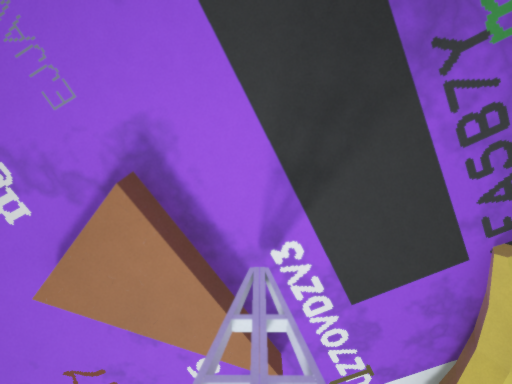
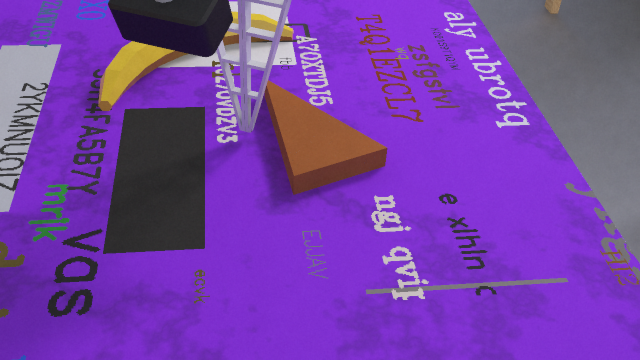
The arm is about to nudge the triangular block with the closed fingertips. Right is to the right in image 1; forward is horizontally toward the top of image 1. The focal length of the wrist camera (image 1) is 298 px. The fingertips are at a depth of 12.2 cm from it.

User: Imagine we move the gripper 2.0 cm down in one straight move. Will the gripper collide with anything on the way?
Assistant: Yes.

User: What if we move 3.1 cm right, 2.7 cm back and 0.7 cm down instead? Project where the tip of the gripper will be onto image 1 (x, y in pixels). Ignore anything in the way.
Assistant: (326, 312)
